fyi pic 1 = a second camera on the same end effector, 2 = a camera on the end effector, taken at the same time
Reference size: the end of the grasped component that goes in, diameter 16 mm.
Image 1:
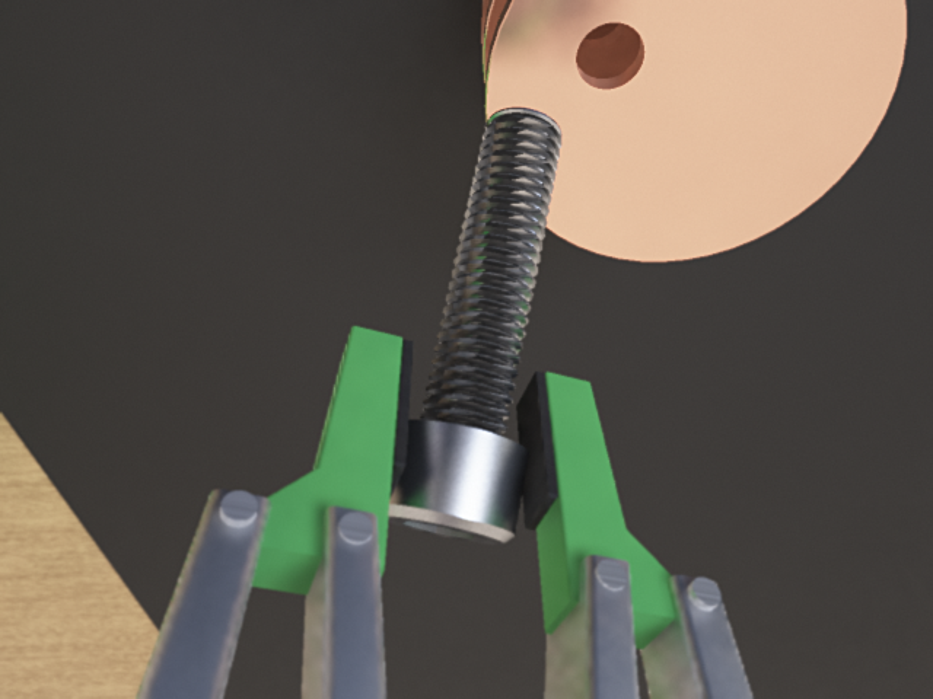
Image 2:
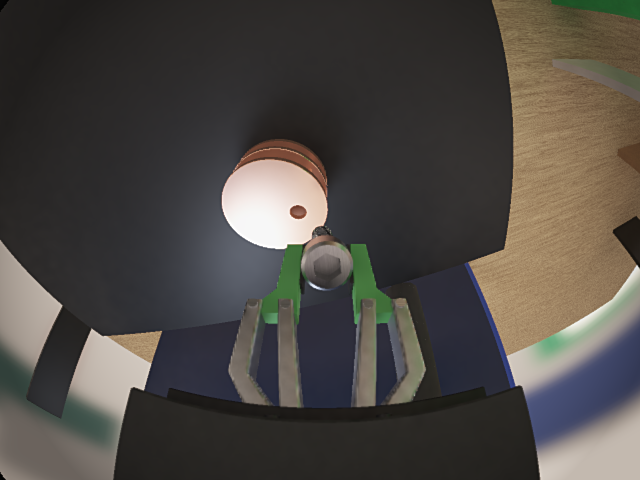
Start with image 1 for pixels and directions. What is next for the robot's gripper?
Tilt the grasped component's tail end 19.5° to the right and 24.1° toward the viewer, pivoting on its tip. Shift the grasped component 21 mm to the right and 8 mm away from the viewer. Then push it straight in.
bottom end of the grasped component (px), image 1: (524, 129)
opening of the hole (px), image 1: (610, 56)
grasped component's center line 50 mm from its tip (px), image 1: (475, 362)
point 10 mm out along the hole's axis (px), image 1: (616, 74)
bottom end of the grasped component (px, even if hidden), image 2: (321, 235)
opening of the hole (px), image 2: (298, 212)
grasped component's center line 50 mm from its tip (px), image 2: (324, 251)
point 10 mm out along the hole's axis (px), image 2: (297, 218)
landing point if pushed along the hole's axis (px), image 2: (321, 206)
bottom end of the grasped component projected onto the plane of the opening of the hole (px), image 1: (514, 51)
